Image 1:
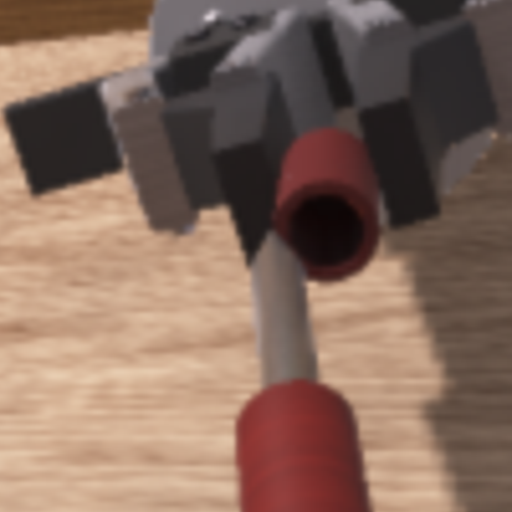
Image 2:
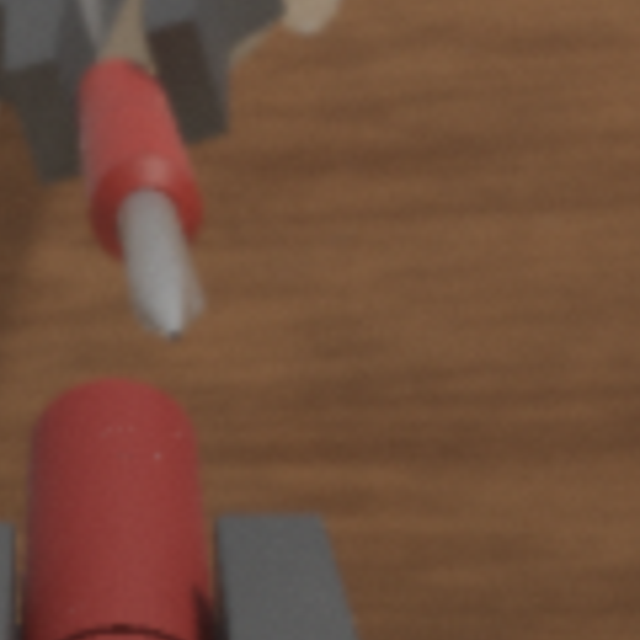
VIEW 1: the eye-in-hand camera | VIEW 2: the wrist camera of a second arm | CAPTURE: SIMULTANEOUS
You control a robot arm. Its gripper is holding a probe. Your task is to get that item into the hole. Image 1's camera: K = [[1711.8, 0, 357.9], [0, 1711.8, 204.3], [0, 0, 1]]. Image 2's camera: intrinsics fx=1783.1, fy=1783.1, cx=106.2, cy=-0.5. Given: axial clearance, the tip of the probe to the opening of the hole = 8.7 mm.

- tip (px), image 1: (272, 234)
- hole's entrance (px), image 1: (326, 232)
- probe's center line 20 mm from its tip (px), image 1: (284, 335)
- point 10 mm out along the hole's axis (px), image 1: (325, 258)
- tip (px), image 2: (174, 335)
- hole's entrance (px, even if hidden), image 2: (113, 450)
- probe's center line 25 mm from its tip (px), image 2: (153, 243)
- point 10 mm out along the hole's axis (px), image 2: (111, 371)
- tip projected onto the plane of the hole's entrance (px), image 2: (180, 403)
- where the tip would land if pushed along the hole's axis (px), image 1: (275, 212)
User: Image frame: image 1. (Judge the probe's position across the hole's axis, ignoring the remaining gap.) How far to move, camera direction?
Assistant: 2 mm away from the camera.
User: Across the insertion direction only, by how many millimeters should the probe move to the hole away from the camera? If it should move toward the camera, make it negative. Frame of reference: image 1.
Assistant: +2 mm
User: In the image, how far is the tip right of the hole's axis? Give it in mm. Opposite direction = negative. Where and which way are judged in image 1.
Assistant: -6
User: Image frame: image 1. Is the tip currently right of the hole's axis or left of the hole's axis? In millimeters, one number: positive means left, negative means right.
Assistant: 6
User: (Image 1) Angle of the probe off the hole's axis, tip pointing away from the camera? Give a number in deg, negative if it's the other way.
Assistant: -12.1
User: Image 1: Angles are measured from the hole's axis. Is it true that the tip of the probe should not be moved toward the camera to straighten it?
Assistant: Yes
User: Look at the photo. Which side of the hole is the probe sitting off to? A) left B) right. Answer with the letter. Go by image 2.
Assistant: B
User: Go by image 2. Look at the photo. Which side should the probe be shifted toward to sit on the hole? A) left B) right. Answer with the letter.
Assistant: A
